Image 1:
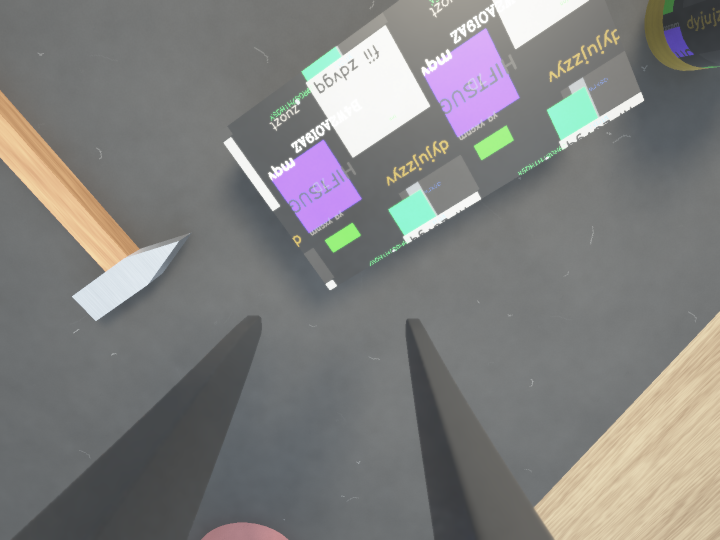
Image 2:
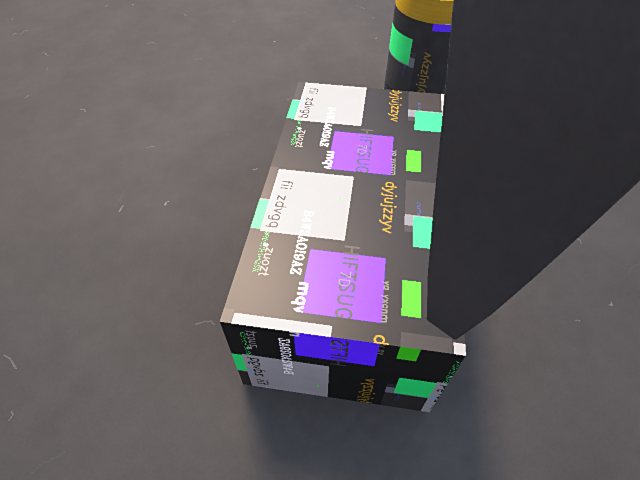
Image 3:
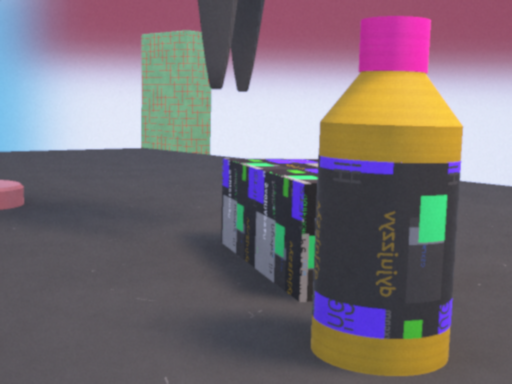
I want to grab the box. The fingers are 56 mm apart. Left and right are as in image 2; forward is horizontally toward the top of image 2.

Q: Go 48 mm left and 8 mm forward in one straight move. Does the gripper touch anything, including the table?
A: No.
